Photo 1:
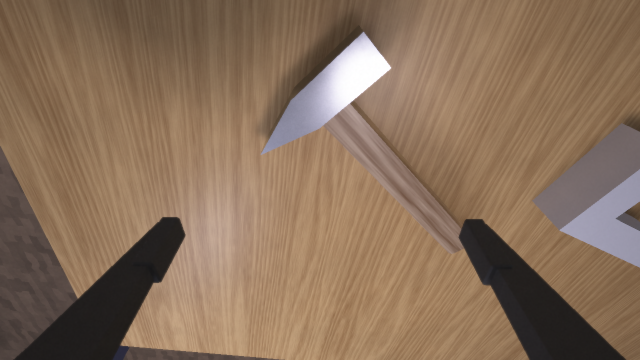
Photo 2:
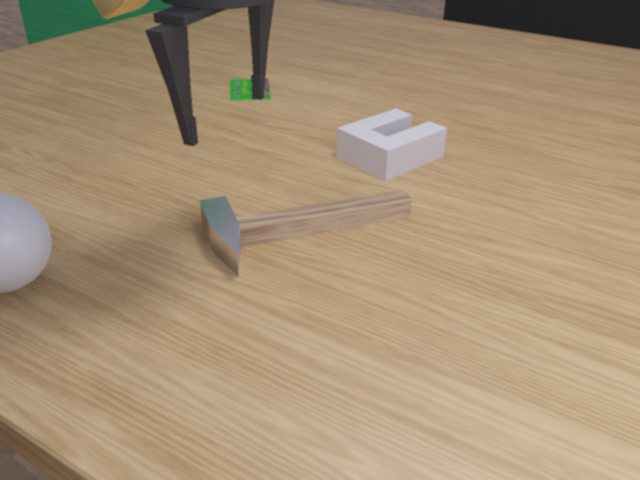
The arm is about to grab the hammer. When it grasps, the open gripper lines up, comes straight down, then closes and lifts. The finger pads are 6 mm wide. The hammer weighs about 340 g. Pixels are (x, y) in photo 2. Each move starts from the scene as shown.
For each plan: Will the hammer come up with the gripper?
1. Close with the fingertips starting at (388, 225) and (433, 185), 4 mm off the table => No.
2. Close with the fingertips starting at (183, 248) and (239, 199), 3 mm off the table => No.
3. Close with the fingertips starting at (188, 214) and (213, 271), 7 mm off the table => No.
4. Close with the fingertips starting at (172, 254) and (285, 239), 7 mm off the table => Yes.
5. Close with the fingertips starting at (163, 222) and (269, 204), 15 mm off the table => Yes.
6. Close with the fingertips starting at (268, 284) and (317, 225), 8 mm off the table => No.
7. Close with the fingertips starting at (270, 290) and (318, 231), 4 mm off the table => No.
